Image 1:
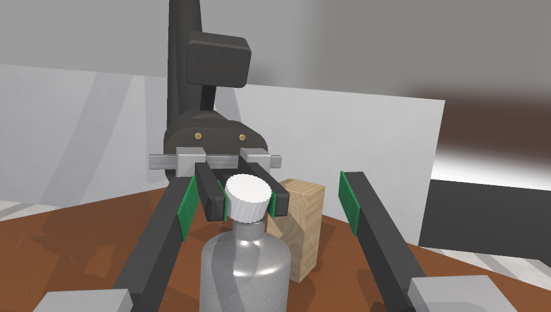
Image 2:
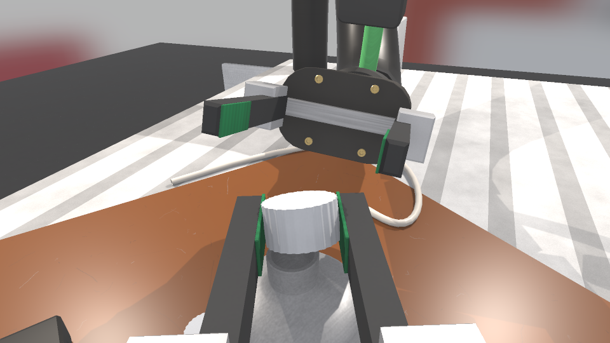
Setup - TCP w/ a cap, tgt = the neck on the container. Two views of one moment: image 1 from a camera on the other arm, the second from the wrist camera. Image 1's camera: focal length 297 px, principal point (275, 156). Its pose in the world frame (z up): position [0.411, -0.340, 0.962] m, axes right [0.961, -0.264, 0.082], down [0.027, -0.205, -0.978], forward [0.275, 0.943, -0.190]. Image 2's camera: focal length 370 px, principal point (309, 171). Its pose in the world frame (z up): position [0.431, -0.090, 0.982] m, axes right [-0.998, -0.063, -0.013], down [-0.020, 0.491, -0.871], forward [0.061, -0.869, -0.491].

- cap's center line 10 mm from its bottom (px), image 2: (300, 210)
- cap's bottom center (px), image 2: (303, 239)
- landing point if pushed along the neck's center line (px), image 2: (303, 253)

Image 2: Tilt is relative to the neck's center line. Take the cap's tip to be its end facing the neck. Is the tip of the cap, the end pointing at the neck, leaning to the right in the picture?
Yes

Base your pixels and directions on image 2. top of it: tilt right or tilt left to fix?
right
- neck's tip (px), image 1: (249, 216)
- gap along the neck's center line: 6.0 mm

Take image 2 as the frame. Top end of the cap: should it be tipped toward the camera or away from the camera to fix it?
toward

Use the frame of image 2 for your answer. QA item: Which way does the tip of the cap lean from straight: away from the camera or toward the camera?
The tip leans 21° toward the camera.
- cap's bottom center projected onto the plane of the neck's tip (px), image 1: (242, 217)
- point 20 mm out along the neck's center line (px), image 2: (290, 205)
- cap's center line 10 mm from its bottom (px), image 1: (247, 193)
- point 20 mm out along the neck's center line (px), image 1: (251, 182)
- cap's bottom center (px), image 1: (243, 207)
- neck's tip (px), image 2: (292, 253)

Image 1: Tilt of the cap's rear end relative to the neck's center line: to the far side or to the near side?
near side

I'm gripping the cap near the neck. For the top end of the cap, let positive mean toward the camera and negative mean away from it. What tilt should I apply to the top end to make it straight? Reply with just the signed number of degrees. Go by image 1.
-18
